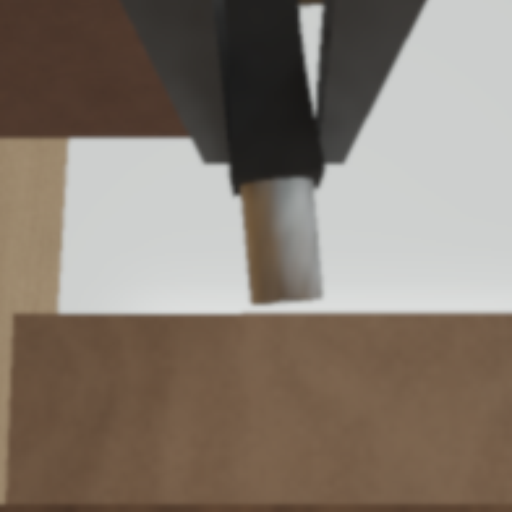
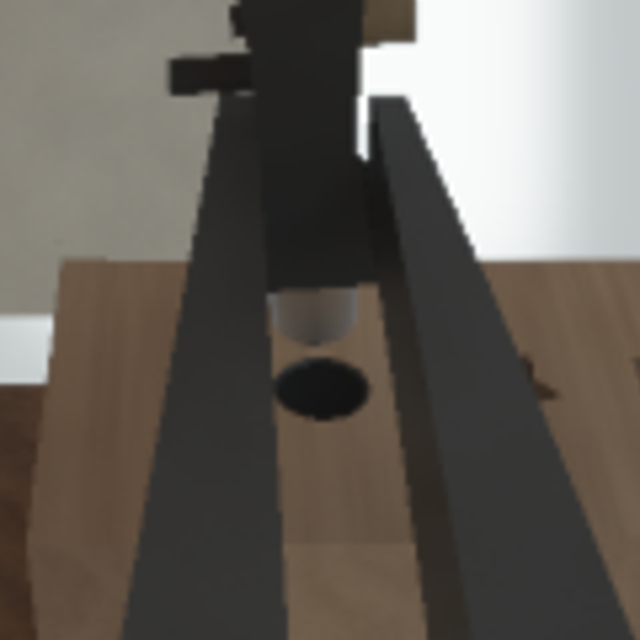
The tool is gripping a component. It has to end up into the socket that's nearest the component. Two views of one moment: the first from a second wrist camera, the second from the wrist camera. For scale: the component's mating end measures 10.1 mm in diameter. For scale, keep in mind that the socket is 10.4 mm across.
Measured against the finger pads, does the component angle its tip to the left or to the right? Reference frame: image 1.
right

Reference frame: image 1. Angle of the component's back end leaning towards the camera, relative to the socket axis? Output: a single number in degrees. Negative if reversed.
12

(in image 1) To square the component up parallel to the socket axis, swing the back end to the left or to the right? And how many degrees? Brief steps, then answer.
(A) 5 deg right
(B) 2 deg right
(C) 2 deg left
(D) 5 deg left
Tip at (287, 302)
30 mm back along its center line: (267, 84)
If it were straight, that would be at (286, 96)
The difference has a component of 18.2 px to the left
At about 7.19 px/mm, that's 18.2 / 7.19 = 2.5 mm
Its back end leans asin(2.5 / 30) = 5° that way, so its tip points to the right
So: A

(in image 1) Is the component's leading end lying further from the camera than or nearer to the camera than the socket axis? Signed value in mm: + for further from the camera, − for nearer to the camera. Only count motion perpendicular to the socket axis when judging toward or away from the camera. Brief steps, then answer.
Image 1: tip at (287, 302), socket at (295, 356)
Image 2: tip at (315, 313), socket at (321, 388)
Let g be the gap along the axis, d the offset away from image 1's camera, and s the offset to the right in image 1
s ≈ -1.0 mm
In image 1 it looks 7.4 mm out along the axis: 0.98 g - 0.2 d = 7.4
In image 2 it looks 8.6 mm out along the axis: 0.76 g + 0.64 d + 0.06 s = 8.6
Solving: g = 8.3 mm, d = 3.7 mm
So: 3.7
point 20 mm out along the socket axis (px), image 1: (294, 212)
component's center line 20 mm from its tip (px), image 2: (309, 191)
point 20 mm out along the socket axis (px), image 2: (330, 248)
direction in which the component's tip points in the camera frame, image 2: [0.09, 0.71, 0.70]
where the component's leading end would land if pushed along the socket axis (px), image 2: (311, 368)
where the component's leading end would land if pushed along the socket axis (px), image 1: (287, 362)

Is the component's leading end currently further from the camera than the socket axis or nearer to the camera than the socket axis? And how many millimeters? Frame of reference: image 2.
3.5 mm further

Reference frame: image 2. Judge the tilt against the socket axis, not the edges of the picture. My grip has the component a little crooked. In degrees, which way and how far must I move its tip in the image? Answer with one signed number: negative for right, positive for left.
4°

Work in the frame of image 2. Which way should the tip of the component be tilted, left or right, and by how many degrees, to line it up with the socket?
Left, 4 degrees
